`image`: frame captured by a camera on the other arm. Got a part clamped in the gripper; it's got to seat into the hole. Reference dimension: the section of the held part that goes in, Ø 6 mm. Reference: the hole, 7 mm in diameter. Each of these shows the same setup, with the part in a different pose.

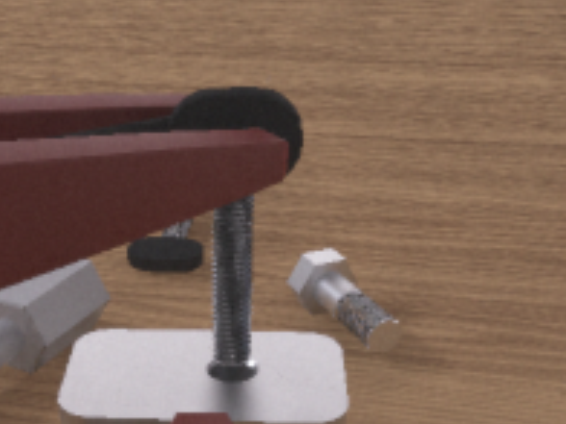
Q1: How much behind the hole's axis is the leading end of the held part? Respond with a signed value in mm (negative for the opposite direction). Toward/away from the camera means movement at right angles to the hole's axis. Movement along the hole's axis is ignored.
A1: -0.2
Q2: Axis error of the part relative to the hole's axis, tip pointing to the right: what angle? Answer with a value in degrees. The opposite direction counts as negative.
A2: +0.1
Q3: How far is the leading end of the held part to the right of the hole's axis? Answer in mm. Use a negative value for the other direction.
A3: -0.1

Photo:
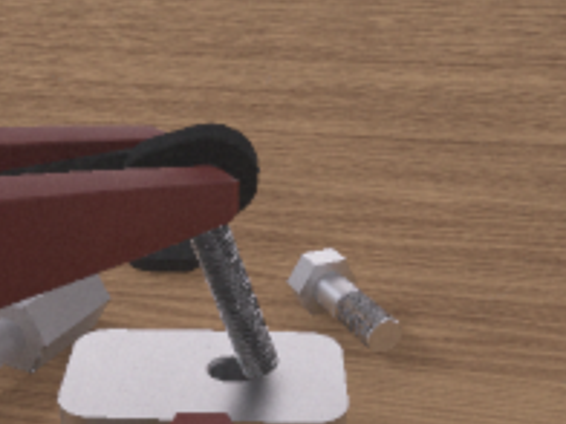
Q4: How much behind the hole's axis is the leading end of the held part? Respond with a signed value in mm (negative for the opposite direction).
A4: -0.8
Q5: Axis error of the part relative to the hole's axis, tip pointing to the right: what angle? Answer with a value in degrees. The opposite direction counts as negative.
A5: +17.4
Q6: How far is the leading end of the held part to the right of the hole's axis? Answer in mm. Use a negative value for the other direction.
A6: +4.4

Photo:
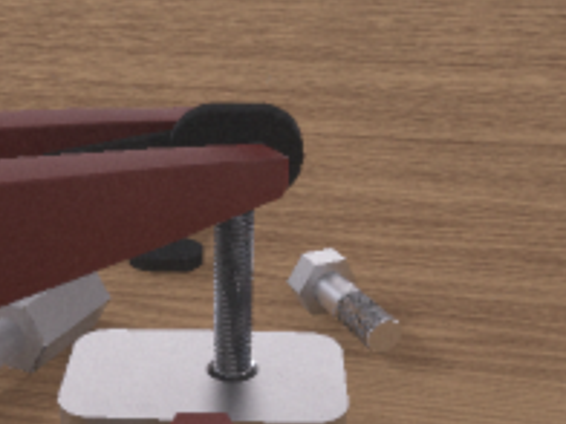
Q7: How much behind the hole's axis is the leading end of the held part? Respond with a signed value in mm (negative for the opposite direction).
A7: 0.0
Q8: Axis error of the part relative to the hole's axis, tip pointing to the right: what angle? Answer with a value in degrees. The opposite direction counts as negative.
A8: 0.0
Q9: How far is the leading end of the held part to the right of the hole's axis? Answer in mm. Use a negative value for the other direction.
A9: 0.0

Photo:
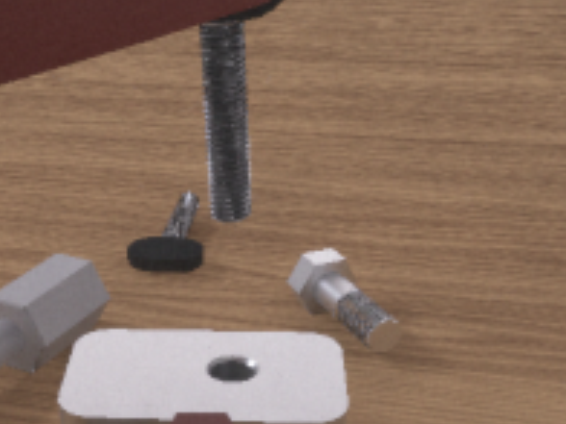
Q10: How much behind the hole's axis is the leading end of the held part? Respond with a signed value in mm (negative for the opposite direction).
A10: -0.2
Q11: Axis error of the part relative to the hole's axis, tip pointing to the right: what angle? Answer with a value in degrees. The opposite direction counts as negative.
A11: +3.1
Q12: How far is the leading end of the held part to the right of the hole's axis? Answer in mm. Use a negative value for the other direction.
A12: -0.4

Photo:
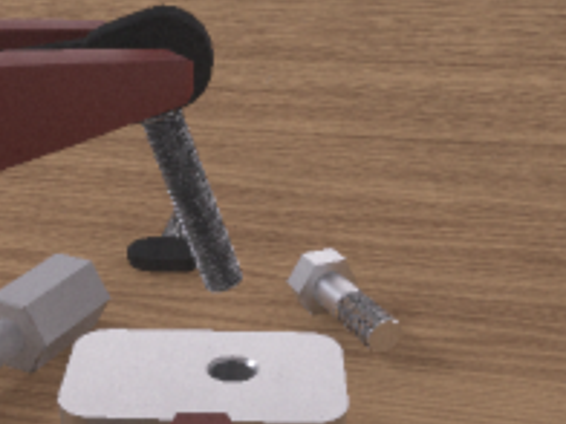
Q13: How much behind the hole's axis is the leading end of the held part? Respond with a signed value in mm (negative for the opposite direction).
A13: +0.4
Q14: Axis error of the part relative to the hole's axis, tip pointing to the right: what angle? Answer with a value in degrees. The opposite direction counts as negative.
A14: +18.4
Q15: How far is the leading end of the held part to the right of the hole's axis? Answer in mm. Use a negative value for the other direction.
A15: -1.3

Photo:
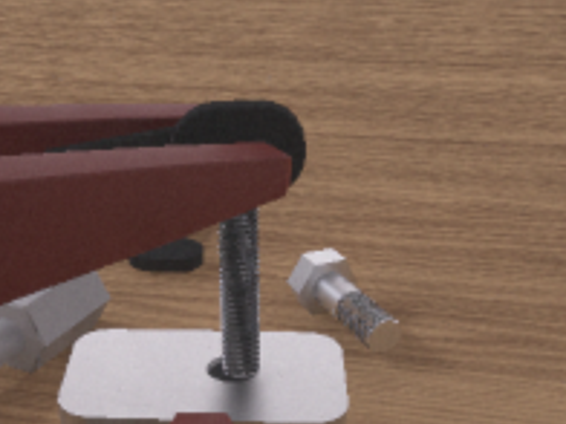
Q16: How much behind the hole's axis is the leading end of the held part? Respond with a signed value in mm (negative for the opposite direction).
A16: -0.9
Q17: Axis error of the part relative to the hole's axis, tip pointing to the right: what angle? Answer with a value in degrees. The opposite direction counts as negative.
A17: +1.7
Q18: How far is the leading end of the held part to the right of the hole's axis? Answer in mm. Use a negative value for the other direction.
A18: +1.3

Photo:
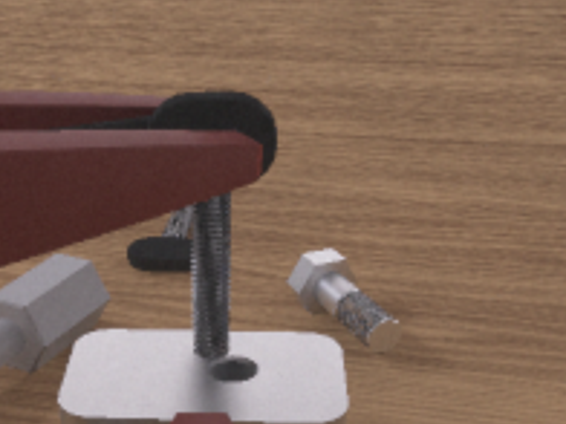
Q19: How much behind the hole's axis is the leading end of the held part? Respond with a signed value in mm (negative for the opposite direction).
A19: +5.3
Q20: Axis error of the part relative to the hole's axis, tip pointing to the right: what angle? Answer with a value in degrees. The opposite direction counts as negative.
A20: 0.0
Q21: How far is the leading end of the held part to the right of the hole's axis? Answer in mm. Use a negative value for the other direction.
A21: -3.3

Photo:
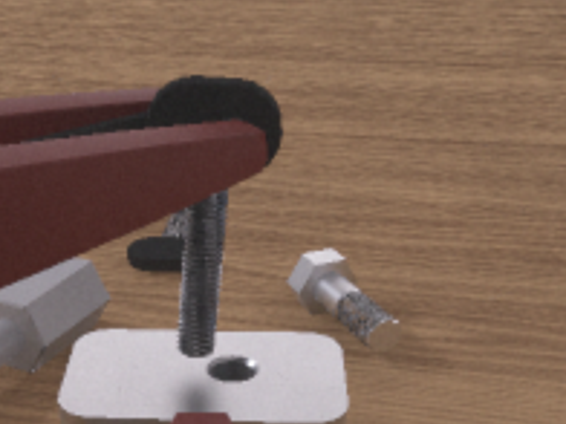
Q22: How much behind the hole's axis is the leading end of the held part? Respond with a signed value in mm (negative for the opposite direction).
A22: -0.5
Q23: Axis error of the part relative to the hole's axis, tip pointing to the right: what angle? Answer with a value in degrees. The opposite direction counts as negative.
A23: -4.5
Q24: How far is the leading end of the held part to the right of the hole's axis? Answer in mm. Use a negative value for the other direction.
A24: -5.7
